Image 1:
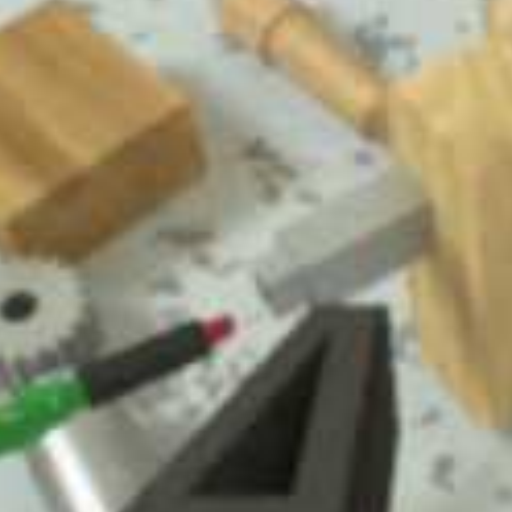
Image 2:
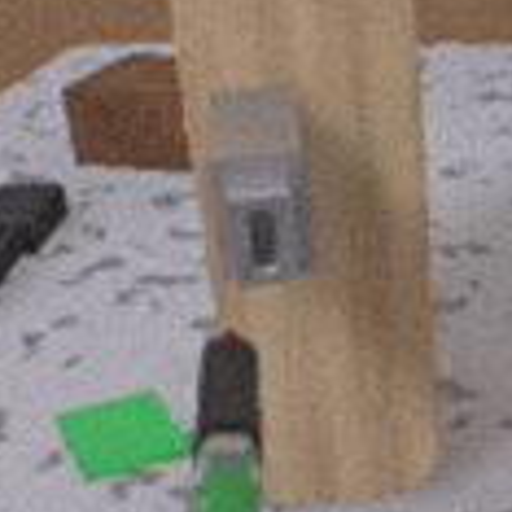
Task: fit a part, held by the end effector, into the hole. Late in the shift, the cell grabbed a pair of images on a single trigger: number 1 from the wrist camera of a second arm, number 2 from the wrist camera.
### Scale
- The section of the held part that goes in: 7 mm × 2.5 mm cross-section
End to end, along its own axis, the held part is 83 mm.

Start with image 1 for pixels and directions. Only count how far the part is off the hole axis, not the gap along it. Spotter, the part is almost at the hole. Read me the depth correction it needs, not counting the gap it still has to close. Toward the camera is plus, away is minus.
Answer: +12.1 mm

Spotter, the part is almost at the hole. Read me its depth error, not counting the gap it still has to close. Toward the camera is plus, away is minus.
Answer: -12.1 mm

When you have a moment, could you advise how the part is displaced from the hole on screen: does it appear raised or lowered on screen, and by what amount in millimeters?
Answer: Lowered, 2.5 mm

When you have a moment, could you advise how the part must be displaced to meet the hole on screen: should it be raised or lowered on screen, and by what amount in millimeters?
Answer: Raised, 2.5 mm

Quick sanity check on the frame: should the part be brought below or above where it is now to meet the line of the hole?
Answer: Above

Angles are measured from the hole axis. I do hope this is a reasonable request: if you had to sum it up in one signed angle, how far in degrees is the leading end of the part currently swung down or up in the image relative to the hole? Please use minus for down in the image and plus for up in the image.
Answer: -5°

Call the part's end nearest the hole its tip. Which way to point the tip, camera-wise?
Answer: Toward the camera.

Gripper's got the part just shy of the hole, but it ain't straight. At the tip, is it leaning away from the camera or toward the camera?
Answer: Away
